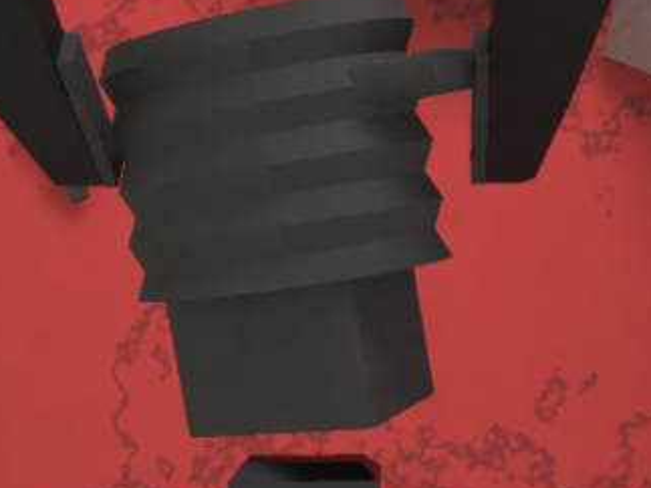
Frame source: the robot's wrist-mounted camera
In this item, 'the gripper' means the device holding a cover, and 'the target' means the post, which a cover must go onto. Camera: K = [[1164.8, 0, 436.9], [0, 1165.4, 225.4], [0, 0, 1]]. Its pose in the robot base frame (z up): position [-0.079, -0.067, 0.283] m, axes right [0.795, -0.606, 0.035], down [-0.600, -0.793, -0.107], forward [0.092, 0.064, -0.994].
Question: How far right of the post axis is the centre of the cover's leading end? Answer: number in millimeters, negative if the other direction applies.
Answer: +0.9
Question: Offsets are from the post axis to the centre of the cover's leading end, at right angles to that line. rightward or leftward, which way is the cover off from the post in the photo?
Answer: rightward
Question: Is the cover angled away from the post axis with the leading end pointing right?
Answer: yes
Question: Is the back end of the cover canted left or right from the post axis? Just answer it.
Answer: left
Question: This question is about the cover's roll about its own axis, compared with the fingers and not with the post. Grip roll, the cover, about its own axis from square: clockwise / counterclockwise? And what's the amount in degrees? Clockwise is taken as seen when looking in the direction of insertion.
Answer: clockwise, 26°
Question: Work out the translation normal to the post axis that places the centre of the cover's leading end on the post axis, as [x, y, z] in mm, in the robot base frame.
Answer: [-0.8, 0.2, 2.0]
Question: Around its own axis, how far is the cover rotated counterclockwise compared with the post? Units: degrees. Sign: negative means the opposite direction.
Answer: -26
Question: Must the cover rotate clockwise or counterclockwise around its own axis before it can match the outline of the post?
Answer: counterclockwise
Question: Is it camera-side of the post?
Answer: No.
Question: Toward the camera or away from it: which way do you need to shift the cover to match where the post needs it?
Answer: Toward
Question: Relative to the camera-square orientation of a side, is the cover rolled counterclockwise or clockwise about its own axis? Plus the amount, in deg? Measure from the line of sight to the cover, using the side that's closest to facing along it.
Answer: clockwise, 34°
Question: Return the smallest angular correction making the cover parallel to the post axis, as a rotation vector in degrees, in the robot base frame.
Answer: [0, 1, -9]
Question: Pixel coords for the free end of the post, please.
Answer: (305, 458)
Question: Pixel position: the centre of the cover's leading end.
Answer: (313, 415)
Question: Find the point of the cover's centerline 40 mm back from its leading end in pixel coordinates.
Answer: (253, 72)
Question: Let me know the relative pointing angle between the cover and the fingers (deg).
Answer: 52°
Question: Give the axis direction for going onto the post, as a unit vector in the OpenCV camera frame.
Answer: [0.01, 1.00, 0.04]
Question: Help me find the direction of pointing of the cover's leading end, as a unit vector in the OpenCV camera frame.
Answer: [0.16, 0.99, 0.06]
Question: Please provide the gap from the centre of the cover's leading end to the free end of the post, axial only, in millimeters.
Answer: 4.4 mm
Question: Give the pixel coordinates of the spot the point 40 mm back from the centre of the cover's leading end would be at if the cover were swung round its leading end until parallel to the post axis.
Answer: (308, 67)
